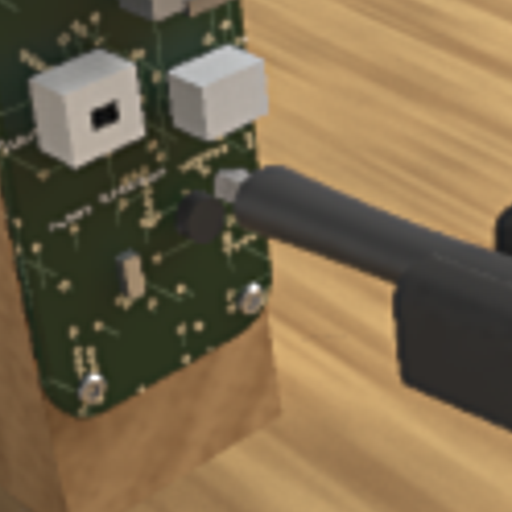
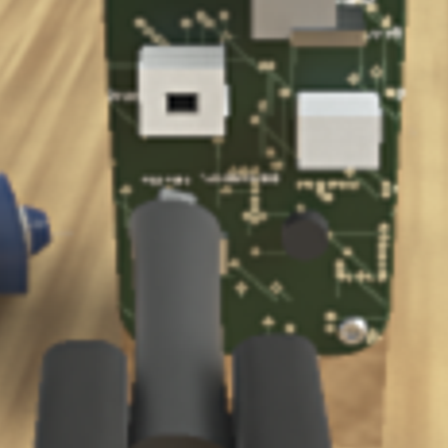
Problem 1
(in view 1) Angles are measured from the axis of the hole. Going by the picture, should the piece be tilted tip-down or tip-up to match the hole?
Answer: tip-up
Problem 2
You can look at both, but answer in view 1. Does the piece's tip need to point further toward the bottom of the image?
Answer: No
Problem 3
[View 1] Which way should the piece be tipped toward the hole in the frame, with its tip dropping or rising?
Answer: rising
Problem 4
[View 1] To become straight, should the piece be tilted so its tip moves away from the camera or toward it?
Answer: It should be tilted so its tip moves away from the camera.
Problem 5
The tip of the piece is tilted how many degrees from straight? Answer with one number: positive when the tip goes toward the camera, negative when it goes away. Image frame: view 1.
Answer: +2.8°
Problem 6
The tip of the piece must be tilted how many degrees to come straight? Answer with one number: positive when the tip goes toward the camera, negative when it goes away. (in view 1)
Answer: -2.8°
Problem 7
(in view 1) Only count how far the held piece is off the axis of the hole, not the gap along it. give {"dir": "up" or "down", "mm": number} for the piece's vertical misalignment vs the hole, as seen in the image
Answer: {"dir": "down", "mm": 0.8}
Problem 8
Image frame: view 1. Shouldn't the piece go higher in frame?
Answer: Yes
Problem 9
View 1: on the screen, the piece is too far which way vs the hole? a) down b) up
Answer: a
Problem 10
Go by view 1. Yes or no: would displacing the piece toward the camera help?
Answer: Yes
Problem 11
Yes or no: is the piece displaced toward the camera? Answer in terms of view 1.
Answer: No
